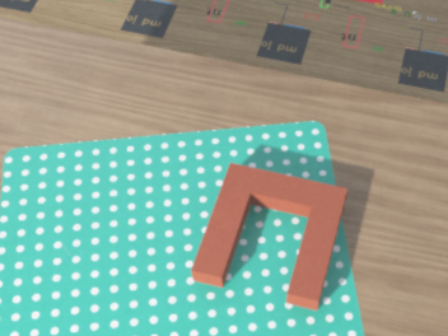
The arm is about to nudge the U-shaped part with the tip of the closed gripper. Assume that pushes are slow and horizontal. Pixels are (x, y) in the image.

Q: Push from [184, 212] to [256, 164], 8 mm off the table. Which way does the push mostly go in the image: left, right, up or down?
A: right

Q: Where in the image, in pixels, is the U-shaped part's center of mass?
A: [274, 225]

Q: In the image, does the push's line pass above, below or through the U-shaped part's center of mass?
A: Above it

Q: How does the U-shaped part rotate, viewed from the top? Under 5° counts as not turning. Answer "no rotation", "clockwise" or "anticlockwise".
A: clockwise
